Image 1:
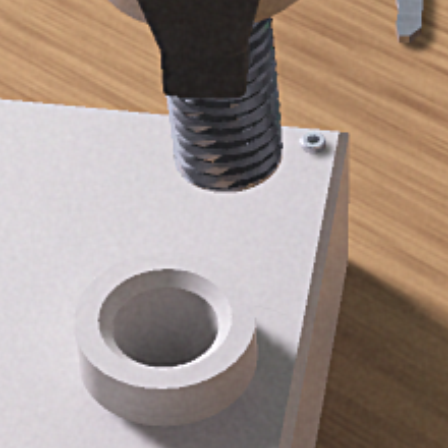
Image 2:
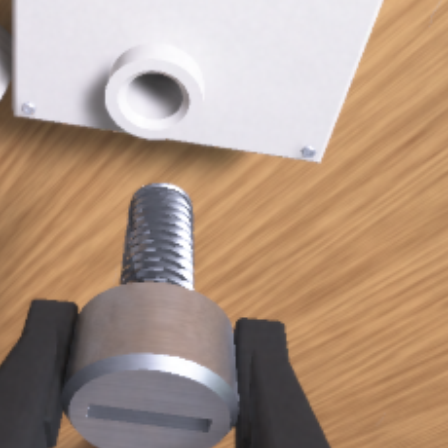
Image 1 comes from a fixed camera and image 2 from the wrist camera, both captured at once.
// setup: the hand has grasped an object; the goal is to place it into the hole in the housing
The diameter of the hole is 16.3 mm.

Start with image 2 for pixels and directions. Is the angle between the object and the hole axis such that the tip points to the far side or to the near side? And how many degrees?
3° to the far side
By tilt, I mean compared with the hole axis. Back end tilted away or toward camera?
toward
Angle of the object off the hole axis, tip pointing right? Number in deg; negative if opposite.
-1
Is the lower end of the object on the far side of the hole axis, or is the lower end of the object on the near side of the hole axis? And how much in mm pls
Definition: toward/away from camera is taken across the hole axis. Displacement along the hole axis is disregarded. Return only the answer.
10 mm to the far side
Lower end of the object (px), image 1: (229, 158)
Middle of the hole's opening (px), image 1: (164, 317)
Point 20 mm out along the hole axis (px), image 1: (158, 225)
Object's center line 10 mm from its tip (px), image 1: (223, 105)
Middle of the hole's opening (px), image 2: (153, 101)
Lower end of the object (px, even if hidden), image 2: (161, 205)
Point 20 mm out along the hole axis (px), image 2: (147, 146)
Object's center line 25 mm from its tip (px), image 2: (156, 289)
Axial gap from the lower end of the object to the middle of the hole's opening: 30 mm
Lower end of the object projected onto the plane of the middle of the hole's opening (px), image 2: (168, 131)
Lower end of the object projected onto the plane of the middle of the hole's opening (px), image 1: (234, 297)
